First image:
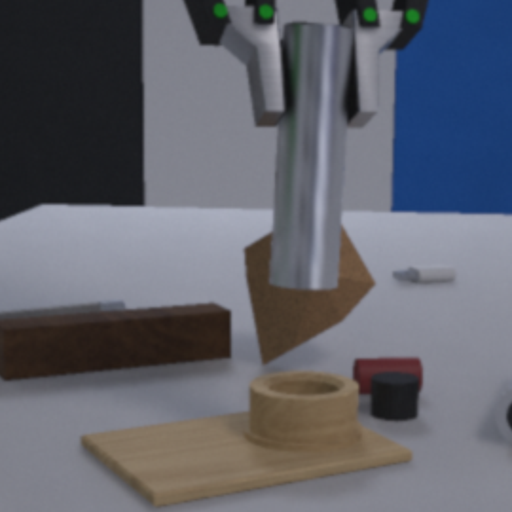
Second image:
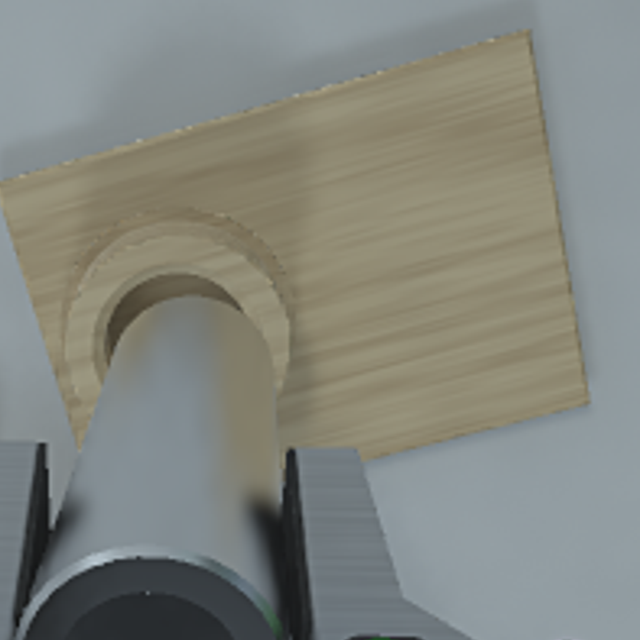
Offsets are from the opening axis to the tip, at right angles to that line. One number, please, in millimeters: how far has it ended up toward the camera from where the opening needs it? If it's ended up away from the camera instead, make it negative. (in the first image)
+5.5 mm

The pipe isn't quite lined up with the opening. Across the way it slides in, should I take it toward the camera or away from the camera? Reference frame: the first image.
away

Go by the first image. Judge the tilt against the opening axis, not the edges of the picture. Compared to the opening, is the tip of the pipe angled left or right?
Left.

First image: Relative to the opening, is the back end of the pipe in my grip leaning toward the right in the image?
Yes

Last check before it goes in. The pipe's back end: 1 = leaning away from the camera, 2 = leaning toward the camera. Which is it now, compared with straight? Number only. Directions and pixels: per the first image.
1

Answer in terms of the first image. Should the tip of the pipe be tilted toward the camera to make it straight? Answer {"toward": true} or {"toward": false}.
{"toward": false}
